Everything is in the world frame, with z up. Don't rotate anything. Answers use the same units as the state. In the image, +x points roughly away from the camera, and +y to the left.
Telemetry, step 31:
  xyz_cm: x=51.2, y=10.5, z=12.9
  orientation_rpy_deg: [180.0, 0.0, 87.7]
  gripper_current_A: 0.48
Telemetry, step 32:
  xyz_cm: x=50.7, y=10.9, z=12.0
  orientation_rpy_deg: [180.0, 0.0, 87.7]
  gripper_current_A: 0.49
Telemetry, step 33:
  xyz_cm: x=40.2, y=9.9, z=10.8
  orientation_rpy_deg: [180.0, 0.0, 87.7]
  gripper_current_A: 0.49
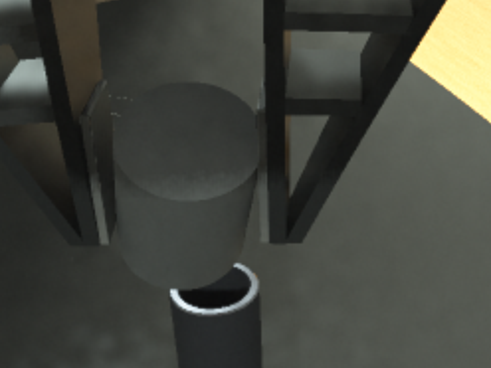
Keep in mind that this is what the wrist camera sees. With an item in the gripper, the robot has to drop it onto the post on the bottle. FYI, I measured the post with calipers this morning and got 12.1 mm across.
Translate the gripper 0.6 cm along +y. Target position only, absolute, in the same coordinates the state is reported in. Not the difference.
x=40.2, y=10.5, z=10.8
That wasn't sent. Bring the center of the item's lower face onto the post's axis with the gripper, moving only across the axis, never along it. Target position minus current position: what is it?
x=0.2, y=-0.3, z=0.0
